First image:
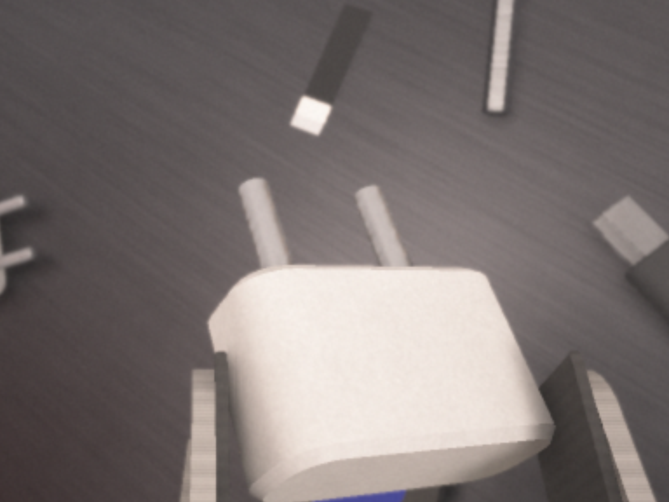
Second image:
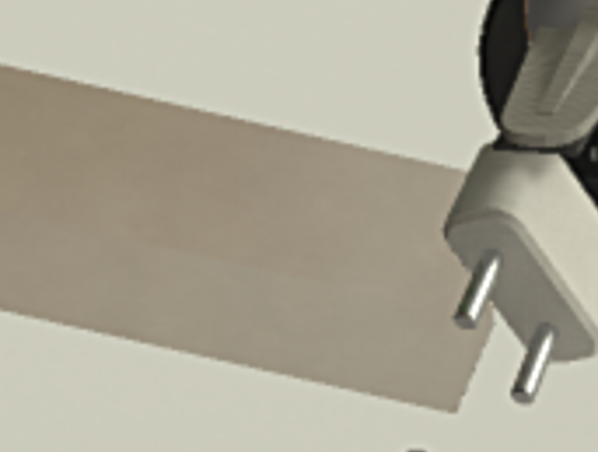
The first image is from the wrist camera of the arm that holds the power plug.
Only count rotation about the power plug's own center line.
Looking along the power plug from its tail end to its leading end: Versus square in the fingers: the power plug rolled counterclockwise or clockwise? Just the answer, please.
clockwise
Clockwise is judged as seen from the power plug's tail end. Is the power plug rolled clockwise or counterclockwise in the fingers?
clockwise
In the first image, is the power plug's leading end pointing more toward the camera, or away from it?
away
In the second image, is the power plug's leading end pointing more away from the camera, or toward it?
toward
